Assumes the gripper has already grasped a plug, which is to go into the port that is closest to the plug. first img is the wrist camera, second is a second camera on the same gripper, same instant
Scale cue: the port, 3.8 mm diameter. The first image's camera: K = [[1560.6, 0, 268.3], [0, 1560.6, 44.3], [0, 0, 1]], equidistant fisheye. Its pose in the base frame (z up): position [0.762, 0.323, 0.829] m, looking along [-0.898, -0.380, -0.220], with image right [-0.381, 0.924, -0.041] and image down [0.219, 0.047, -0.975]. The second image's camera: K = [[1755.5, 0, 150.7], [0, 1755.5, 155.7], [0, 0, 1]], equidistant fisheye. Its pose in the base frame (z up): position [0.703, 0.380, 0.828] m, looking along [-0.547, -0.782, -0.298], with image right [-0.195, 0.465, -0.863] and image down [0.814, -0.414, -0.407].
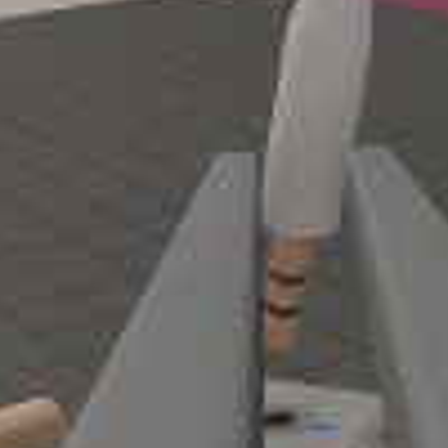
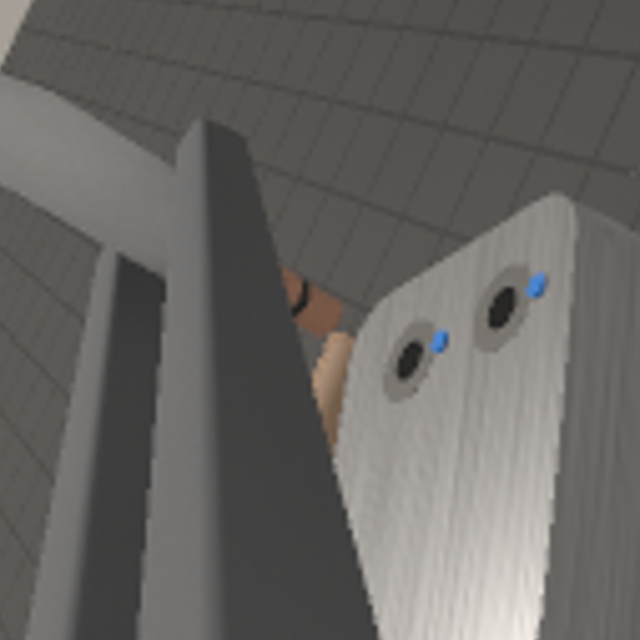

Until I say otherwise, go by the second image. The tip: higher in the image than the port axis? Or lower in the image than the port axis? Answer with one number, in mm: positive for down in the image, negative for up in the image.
-0.4
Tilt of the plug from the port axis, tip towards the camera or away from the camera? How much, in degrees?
Away, 12°
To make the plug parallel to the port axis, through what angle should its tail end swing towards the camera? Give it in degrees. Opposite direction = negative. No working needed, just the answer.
-12
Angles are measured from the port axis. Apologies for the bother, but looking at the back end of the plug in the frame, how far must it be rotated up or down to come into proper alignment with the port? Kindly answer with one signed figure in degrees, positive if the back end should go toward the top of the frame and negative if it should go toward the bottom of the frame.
-5°
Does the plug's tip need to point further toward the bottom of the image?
No
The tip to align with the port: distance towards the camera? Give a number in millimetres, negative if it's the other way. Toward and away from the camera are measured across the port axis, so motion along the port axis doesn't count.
0.6
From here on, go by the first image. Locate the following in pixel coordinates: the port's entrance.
[278, 420]
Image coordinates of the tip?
[275, 344]
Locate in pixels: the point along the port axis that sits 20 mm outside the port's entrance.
[270, 234]
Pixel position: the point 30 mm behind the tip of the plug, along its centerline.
[324, 63]
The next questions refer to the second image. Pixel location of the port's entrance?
[409, 360]
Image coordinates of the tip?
[331, 320]
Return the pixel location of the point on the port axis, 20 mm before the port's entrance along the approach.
[210, 271]
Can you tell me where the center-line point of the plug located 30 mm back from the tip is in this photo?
[53, 154]
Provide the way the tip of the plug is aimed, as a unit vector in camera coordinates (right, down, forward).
[0.75, 0.46, 0.48]
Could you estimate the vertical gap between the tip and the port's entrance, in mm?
8.1 mm
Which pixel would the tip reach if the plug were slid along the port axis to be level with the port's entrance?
[408, 355]
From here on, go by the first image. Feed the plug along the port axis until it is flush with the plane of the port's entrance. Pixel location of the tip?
[278, 417]
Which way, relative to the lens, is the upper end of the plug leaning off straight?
Toward the lens
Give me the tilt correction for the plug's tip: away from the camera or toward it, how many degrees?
Toward the camera, 7°
